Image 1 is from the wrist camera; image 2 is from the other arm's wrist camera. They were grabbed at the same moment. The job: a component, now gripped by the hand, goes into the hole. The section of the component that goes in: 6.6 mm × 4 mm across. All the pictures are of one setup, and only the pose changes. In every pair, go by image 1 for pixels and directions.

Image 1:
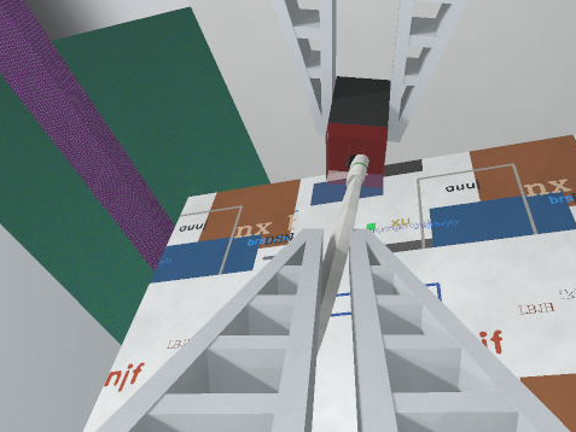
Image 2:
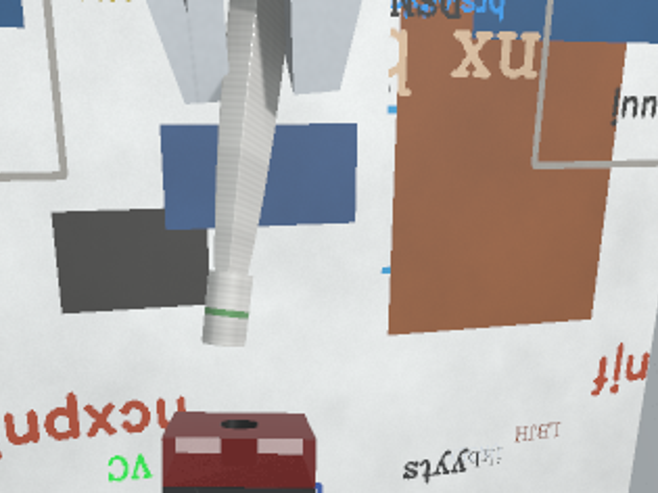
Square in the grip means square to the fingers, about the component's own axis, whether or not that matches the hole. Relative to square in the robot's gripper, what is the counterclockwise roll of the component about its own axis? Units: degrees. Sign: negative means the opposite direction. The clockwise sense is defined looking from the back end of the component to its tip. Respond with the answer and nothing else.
-22
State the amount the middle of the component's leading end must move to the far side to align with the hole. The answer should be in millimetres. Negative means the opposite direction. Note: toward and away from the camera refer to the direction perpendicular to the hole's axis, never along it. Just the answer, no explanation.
+11.7
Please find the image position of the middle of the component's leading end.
(360, 161)
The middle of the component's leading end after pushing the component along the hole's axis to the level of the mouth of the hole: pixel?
(362, 135)

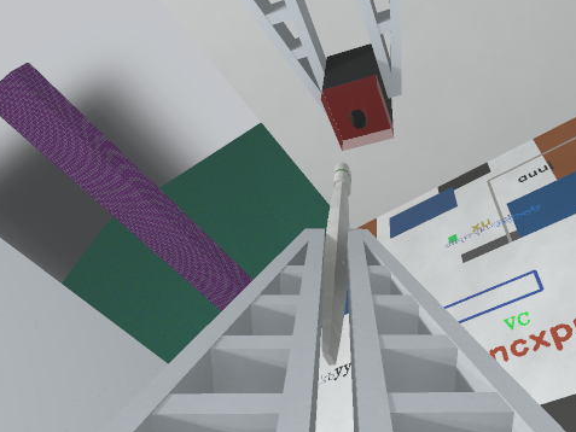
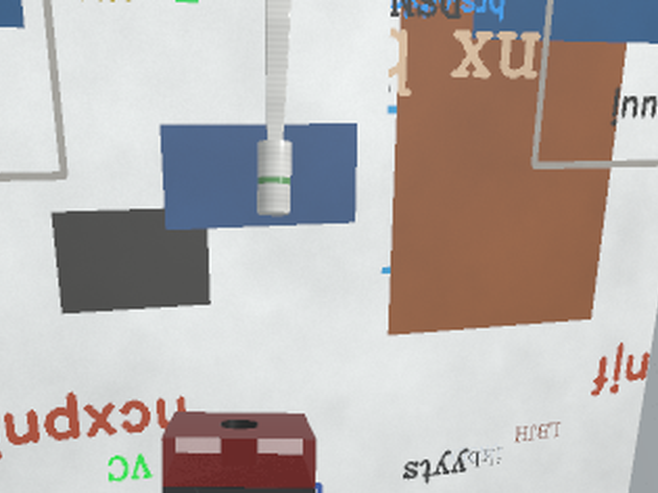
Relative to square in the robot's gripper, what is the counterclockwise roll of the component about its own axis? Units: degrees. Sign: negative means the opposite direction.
+18
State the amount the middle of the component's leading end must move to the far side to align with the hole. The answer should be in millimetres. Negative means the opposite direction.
-0.9
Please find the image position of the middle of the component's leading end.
(343, 170)
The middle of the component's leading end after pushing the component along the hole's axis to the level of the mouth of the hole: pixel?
(346, 121)
